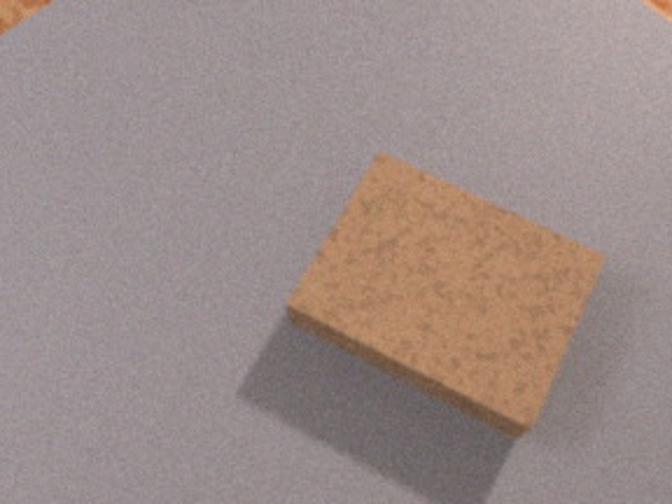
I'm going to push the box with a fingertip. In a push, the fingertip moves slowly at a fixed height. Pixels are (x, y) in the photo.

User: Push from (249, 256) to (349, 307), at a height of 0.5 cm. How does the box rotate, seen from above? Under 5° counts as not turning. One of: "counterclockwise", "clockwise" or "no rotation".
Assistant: counterclockwise
